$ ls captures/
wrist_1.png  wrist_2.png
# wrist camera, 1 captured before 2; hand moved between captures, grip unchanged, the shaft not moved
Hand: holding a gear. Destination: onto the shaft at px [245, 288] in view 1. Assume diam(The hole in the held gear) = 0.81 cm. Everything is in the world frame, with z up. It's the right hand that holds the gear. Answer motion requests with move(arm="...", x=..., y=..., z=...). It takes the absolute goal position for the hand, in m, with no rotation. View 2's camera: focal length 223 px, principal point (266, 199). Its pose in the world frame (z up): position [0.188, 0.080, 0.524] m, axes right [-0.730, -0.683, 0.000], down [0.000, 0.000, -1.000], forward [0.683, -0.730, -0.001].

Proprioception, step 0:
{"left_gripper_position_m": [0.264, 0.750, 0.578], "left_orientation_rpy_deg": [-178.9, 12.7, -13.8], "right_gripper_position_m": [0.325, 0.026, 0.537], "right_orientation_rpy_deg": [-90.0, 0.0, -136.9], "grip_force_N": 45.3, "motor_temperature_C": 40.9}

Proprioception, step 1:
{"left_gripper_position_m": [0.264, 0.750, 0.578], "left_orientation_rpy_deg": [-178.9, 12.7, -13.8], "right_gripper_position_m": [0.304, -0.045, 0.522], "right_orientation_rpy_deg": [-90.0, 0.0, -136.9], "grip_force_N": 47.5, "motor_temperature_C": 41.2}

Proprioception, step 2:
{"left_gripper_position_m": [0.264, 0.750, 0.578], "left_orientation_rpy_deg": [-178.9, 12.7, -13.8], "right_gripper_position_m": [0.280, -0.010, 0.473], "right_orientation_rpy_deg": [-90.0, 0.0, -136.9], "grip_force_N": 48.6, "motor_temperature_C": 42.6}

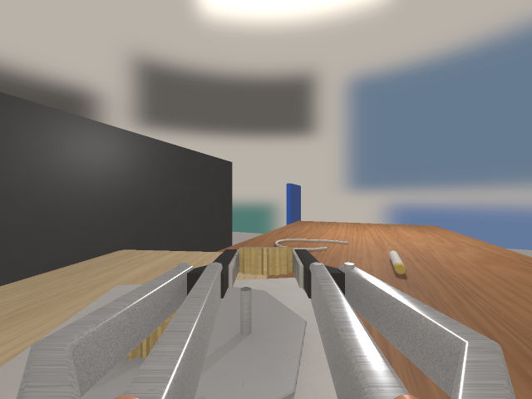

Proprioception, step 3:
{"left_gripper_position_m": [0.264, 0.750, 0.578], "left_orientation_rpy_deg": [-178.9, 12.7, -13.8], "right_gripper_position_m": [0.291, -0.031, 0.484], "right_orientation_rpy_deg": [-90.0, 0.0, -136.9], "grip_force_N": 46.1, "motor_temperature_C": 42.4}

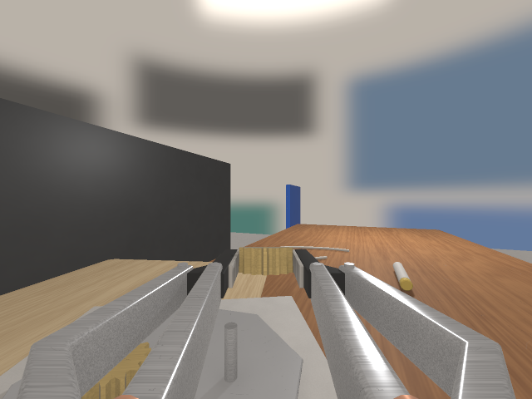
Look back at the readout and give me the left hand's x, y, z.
[0.264, 0.750, 0.578]
